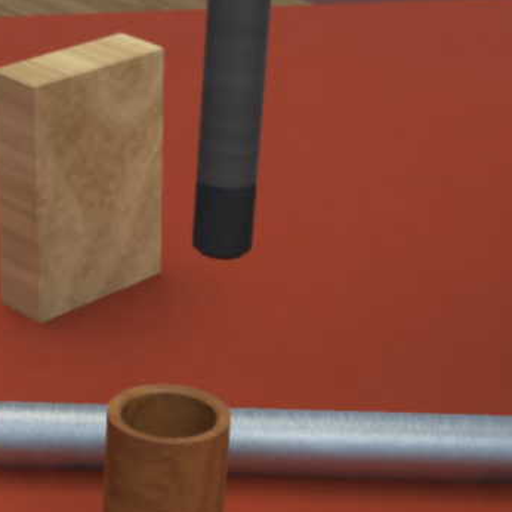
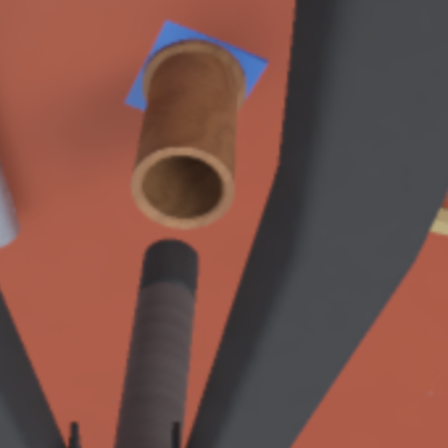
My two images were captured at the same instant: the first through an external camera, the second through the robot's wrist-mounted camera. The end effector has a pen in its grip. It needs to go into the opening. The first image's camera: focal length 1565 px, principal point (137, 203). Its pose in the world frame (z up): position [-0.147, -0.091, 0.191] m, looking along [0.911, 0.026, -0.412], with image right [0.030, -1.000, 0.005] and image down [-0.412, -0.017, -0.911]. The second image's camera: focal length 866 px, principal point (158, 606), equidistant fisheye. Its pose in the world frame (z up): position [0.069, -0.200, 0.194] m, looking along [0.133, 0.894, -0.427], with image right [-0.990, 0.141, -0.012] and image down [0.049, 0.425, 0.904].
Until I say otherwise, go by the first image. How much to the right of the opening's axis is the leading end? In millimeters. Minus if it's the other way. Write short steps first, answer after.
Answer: Leading end at (221, 250), opening at (168, 412)
Gap along the axis ≈ 30.6 mm
Pushed straight in, it lands at (209, 417)
Its miss has a component of 41.0 px to the right
Scale that way ≈ 5.88 px/mm
Offset = 41.0 / 5.88 = 7.0 mm
Answer: 7.0
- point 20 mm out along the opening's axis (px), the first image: (175, 305)
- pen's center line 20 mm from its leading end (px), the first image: (229, 133)
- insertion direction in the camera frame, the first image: [-0.05, 0.93, 0.35]
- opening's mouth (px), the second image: (182, 189)
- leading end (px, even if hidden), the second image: (171, 256)
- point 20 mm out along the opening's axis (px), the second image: (176, 249)
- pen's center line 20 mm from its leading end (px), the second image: (161, 335)
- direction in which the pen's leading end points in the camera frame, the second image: [0.09, -0.89, 0.45]
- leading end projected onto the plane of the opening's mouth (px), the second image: (182, 161)

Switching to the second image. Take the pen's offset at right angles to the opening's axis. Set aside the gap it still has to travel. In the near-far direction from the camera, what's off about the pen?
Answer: It's too near the camera.

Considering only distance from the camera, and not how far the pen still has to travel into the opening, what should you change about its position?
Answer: Move it farther from the camera

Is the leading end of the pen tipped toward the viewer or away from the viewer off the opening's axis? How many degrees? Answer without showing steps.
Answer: 0°
